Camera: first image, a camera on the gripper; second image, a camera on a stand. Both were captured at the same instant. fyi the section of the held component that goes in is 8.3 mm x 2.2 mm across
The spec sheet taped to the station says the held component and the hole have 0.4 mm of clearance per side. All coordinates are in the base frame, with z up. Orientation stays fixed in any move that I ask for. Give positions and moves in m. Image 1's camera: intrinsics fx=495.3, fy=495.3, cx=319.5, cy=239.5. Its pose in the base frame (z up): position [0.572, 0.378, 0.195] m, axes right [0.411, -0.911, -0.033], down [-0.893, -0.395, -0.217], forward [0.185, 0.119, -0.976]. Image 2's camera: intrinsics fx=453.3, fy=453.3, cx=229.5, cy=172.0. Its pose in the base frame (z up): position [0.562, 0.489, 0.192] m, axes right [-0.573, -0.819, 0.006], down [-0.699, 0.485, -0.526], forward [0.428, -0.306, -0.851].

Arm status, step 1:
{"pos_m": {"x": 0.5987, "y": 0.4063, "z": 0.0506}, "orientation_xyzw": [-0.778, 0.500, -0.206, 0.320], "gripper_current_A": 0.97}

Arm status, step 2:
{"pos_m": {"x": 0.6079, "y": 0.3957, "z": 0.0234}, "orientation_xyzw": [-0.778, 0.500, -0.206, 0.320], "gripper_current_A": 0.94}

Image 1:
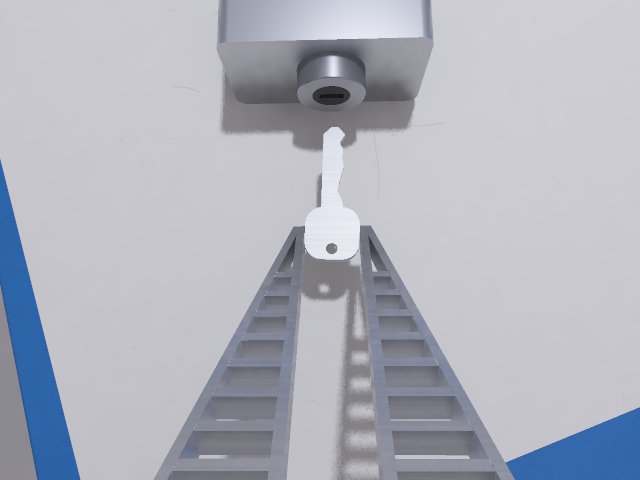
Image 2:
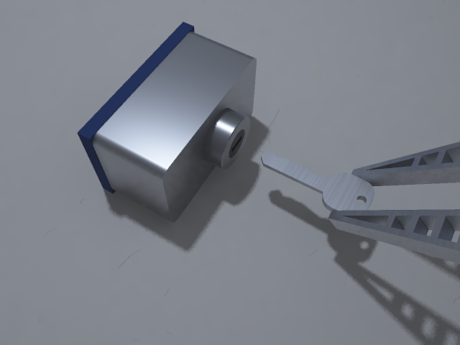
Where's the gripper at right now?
{"x": 0.6079, "y": 0.3957, "z": 0.0234}
